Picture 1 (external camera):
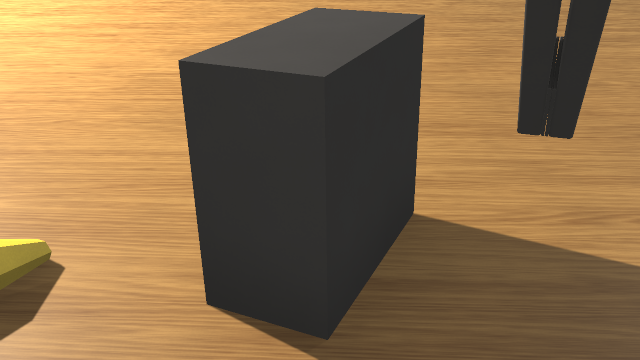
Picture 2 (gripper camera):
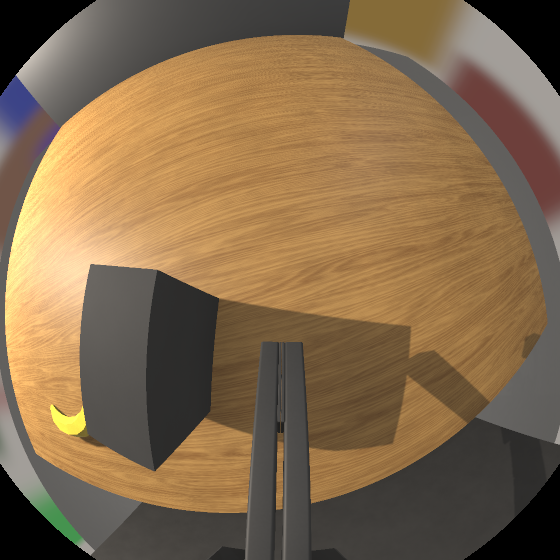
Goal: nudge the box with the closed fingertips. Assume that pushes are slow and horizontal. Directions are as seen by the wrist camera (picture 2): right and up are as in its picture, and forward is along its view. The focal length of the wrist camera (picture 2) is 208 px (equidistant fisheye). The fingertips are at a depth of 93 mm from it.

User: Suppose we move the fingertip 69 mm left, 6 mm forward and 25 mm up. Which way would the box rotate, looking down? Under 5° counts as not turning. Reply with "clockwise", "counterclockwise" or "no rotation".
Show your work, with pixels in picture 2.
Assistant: The push goes from (281, 353) to (154, 296).
In picture 2, it goes mostly left.
The center of mass is at (156, 359). Projected to the push's height, it's at (138, 363).
The push's line passes above the center of mass.
Pushing left, above the center of mass, turns it counterclockwise.
Answer: counterclockwise

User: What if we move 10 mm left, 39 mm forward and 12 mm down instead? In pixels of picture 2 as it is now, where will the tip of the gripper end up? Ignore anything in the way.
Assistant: (265, 350)

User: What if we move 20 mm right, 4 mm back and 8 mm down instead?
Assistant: (324, 369)

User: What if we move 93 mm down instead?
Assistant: (281, 475)

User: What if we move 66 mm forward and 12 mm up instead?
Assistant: (281, 309)

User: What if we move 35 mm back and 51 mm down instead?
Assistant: (282, 482)

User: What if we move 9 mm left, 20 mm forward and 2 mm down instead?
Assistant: (266, 345)
